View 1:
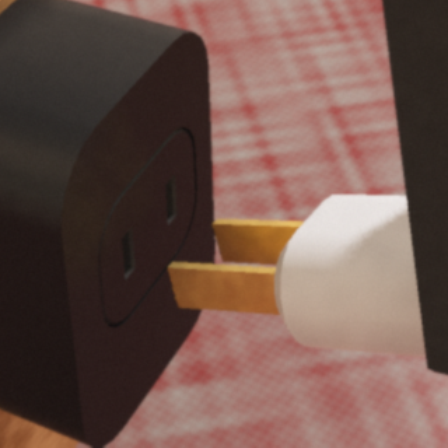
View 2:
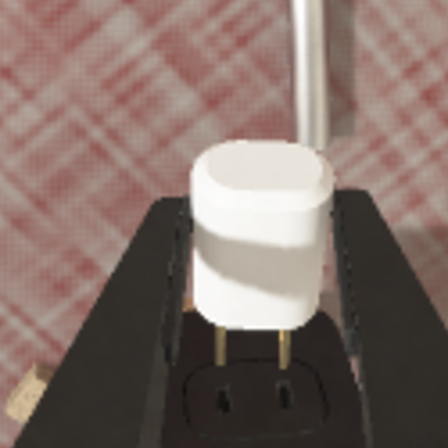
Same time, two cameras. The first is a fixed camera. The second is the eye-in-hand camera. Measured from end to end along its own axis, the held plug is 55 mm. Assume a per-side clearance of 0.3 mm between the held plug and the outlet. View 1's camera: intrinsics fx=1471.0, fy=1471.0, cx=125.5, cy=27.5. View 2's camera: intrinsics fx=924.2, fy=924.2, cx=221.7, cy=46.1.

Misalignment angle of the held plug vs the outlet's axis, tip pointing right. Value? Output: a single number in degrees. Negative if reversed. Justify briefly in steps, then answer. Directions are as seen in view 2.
Tip at (252, 354)
50 mm back along its center line: (262, 186)
If it were straight, that would be at (252, 133)
The difference has a component of 10.1 px right
At about 5.62 px/mm, that's 10.1 / 5.62 = 1.8 mm
Its back end leans asin(1.8 / 50) = 2° that way, so its tip points left
Final answer: -2
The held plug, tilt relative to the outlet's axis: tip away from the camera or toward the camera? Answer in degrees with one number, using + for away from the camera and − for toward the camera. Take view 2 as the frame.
18
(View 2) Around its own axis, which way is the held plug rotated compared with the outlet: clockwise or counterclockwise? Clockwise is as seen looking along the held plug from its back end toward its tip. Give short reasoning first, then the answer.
Across its tip, its midline runs from (217, 353) to (286, 356)
Matched to the outlet, that would run from (217, 357) to (286, 352)
So it's rolled about 9° clockwise
Final answer: clockwise
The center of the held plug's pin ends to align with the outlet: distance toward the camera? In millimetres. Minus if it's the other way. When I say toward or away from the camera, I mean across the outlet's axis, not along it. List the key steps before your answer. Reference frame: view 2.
View 2: tip at (252, 354), outlet at (254, 397)
View 1: tip at (196, 262), outlet at (150, 226)
Let g be the gap along the axis, d the offset away from view 2's camera, and s the offset to the right in view 2
s ≈ -0.5 mm
In view 2 it looks 8.0 mm out along the axis: 0.76 g + 0.66 d = 8.0
In view 1 it looks 2.8 mm across the axis (down is positive): 0.79 d + 0.62 s = 2.8
Solving: g = 7.1 mm, d = 3.9 mm
Final answer: 3.9
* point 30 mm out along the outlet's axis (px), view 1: (347, 290)
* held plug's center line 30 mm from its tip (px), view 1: (389, 272)
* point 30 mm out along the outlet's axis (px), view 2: (254, 270)
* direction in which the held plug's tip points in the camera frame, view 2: [-0.02, 0.78, 0.62]
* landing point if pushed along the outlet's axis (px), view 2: (251, 383)
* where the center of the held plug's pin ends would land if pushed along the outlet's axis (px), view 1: (151, 247)
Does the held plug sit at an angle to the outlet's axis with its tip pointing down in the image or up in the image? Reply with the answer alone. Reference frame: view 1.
down
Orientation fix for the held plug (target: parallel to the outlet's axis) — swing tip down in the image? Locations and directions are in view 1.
no
